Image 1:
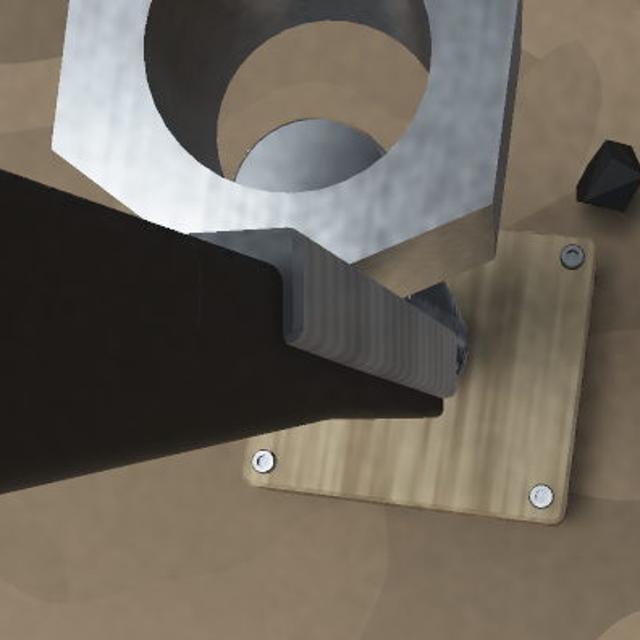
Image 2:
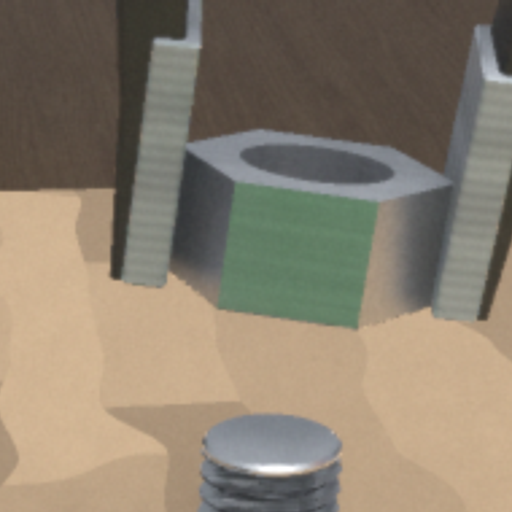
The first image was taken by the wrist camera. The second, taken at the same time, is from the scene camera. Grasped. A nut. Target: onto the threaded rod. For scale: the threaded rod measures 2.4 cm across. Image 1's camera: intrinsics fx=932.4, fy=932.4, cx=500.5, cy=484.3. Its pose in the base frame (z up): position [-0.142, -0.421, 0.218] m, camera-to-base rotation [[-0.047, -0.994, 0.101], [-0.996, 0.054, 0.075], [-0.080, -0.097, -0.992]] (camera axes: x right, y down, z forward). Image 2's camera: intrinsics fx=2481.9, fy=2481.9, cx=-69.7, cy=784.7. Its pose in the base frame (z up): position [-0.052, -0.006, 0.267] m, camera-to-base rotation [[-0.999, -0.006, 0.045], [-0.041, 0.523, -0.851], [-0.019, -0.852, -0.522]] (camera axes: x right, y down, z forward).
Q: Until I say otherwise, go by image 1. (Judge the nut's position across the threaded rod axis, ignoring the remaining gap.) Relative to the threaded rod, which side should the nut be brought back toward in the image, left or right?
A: Left
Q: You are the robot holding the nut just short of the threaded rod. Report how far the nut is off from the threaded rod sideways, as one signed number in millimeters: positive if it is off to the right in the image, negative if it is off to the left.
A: +9 mm
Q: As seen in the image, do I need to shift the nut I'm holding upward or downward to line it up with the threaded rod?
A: upward
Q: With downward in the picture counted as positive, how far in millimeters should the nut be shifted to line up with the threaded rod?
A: -3 mm
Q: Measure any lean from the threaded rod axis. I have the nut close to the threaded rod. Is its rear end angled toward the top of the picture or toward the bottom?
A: Bottom
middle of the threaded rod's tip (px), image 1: [311, 197]
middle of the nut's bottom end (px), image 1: [331, 135]
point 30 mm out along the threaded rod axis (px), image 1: [228, 78]
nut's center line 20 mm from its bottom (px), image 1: [288, 50]
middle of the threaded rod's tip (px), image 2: [272, 439]
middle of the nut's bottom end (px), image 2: [296, 287]
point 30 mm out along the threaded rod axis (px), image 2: [282, 265]
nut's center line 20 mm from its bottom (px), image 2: [316, 166]
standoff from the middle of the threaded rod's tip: 23 mm
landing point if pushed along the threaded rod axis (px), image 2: [288, 418]
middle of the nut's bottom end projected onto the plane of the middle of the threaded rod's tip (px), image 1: [376, 217]
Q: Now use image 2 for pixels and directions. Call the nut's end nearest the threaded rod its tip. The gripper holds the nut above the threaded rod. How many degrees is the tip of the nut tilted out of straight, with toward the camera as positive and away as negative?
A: +5°
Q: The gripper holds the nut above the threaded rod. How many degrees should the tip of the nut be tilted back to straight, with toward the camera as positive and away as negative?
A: -5°
